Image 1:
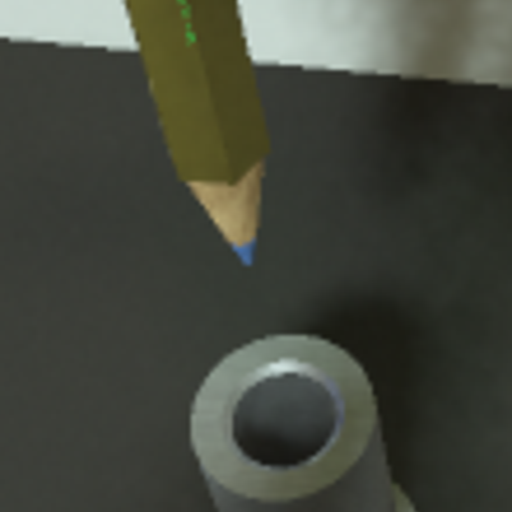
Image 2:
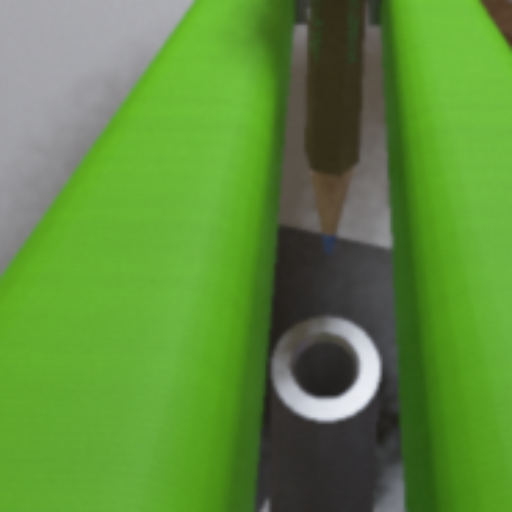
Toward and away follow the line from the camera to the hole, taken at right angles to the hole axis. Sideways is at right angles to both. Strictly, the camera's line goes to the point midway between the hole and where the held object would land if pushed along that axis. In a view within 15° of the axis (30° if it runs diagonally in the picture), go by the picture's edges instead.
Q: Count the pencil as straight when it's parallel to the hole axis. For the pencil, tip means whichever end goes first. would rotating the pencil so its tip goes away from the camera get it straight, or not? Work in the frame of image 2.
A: no

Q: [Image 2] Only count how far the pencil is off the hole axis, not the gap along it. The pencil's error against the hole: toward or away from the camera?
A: Toward

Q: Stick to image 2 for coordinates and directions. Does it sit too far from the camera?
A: No.
